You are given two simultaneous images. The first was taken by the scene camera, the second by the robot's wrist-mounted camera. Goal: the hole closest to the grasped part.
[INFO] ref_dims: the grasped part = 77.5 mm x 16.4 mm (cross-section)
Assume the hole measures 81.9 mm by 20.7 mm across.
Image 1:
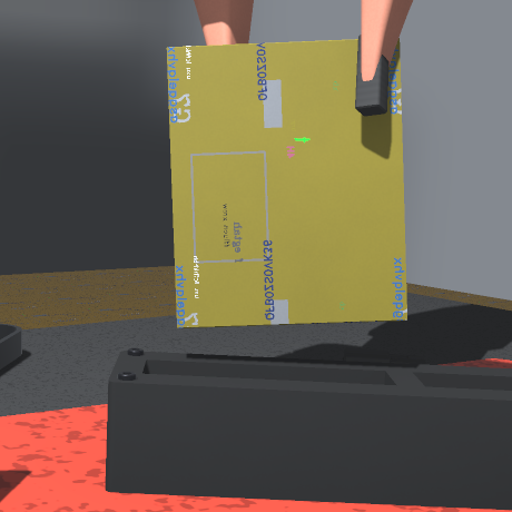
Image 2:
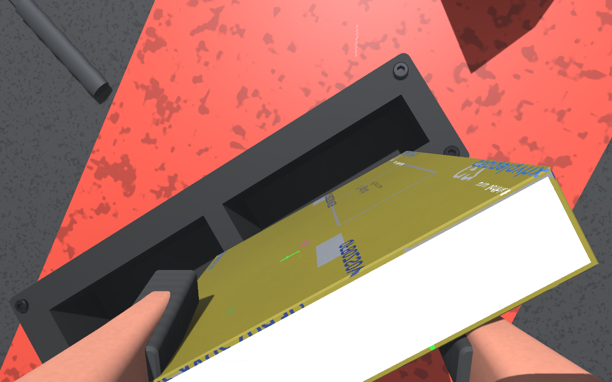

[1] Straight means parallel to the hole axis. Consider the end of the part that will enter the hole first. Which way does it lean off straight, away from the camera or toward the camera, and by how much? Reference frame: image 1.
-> Toward the camera, 7.8°
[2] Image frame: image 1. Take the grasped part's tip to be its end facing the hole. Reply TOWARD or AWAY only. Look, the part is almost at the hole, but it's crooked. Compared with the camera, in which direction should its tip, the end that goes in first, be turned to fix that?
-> AWAY
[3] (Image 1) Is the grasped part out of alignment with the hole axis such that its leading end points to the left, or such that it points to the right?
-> right
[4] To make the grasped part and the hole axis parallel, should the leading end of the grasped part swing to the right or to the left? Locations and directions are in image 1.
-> left
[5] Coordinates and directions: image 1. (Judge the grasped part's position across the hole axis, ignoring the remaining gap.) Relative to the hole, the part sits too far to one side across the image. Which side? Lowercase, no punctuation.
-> right
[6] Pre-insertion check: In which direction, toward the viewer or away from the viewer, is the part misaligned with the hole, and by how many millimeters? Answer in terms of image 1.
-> Away from the viewer, 16.7 mm
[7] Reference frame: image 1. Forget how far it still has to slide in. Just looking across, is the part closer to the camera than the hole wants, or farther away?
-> farther away
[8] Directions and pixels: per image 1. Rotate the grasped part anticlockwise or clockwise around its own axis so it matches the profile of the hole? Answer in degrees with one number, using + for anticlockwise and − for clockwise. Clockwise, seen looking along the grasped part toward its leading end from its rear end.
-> 1.9
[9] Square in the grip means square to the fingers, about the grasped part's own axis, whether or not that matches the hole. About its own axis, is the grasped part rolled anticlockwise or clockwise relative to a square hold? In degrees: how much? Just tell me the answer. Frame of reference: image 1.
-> anticlockwise, 29.2°
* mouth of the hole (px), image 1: [267, 372]
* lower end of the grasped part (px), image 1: [290, 323]
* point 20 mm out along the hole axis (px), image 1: [271, 312]
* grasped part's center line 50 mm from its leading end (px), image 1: [285, 178]
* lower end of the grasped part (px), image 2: [321, 223]
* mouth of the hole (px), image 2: [322, 173]
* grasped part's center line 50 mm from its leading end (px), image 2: [327, 261]
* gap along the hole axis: 13.8 mm
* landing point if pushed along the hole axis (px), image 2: [325, 220]
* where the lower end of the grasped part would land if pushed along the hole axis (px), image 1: [288, 362]
